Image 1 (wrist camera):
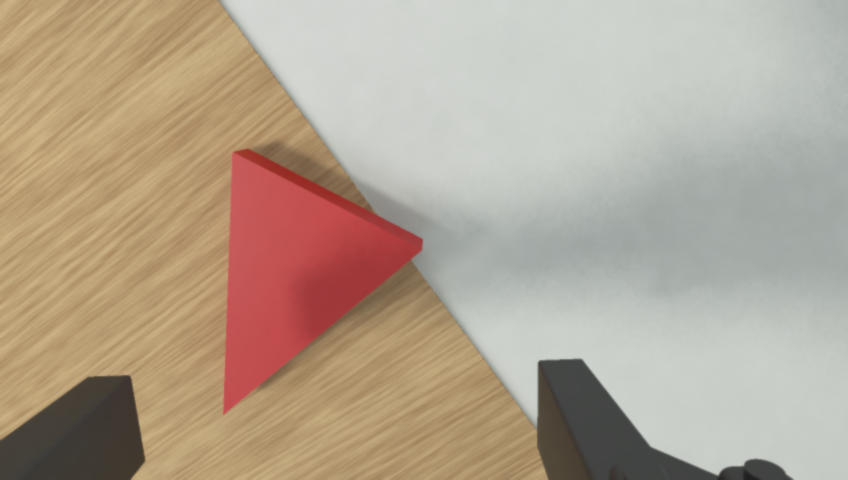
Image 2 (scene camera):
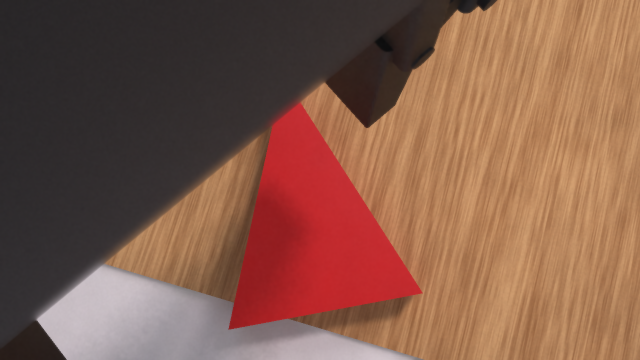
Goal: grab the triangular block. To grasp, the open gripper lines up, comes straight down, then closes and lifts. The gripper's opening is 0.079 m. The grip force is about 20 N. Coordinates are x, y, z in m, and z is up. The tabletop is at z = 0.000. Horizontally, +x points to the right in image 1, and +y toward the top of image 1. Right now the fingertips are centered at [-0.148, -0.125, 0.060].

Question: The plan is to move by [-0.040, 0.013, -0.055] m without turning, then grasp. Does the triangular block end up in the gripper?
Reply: No
